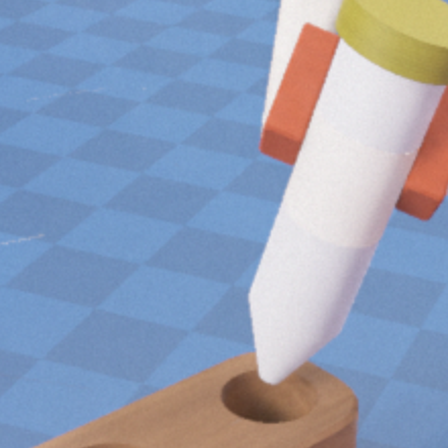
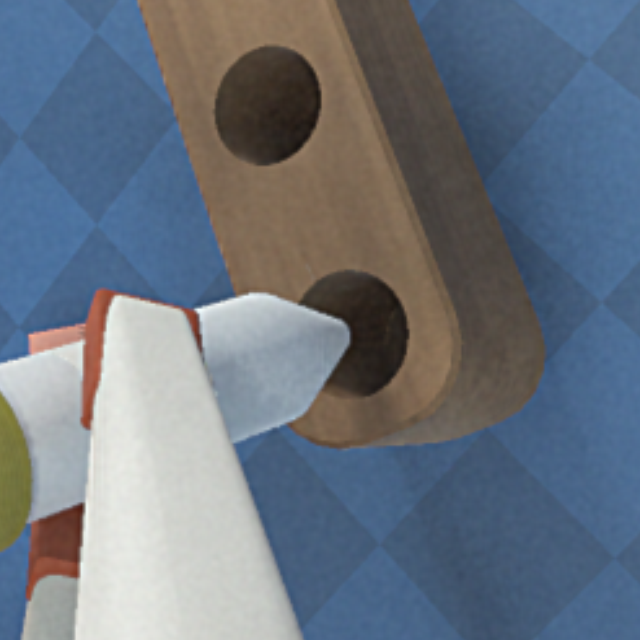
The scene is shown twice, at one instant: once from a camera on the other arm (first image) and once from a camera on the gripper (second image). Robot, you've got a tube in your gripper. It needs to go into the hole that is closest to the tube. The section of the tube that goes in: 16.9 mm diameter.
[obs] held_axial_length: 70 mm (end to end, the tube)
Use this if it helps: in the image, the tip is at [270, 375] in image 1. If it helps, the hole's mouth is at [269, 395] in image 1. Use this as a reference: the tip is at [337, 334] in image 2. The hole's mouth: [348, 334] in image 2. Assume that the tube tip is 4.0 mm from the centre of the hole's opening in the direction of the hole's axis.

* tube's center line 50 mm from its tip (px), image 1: [365, 134]
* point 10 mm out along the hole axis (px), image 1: [270, 348]
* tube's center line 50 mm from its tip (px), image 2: [69, 424]
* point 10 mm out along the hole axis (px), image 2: [315, 331]
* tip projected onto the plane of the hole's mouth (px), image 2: [350, 335]
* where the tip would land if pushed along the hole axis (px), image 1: [270, 394]
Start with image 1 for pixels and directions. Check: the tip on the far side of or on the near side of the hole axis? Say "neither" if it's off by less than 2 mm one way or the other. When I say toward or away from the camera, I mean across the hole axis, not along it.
neither
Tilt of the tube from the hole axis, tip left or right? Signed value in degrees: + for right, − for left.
-16
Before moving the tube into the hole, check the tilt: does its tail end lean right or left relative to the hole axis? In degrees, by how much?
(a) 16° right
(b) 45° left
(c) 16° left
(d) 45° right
a
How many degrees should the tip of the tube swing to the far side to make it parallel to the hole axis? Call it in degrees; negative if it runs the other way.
-5
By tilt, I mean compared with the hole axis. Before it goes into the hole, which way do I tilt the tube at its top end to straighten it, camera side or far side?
Far side
